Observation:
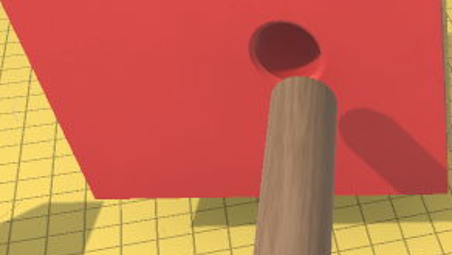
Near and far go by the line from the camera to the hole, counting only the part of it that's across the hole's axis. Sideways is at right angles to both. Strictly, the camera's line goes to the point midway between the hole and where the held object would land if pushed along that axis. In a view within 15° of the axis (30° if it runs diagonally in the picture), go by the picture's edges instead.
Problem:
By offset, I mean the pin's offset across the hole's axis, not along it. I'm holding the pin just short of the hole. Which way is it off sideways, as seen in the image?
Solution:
Right.

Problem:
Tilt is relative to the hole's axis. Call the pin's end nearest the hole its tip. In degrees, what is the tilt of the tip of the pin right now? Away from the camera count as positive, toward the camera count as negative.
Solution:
-6°

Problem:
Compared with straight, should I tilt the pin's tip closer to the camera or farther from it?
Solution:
Farther from the camera.

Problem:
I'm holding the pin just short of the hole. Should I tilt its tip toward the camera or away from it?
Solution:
Away from the camera.

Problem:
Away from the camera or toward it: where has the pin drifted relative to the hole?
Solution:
Away from it

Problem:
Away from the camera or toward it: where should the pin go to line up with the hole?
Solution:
Toward it

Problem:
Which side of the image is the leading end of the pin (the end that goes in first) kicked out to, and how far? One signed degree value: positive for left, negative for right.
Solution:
4°

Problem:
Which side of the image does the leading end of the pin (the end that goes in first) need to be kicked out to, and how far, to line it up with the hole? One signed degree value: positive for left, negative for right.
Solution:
-4°

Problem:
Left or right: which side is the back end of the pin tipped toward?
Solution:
Right
